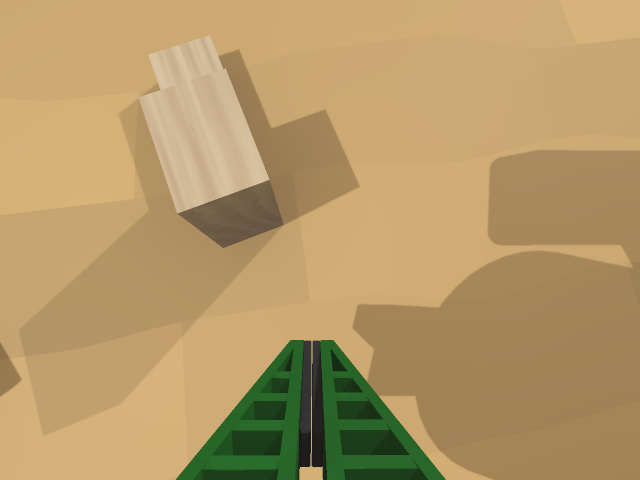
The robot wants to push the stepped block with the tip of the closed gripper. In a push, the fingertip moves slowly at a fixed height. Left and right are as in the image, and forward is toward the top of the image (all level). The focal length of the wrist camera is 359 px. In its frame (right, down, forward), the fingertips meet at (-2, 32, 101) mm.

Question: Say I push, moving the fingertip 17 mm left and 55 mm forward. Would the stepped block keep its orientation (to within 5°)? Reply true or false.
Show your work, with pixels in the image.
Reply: The push goes from (311, 353) to (259, 170).
In the image, it goes mostly up.
The center of mass is at (217, 151). Projected to the push's height, it's at (204, 129).
The push's line passes right of the center of mass.
Pushing up, right of the center of mass, turns it counterclockwise.
Answer: false
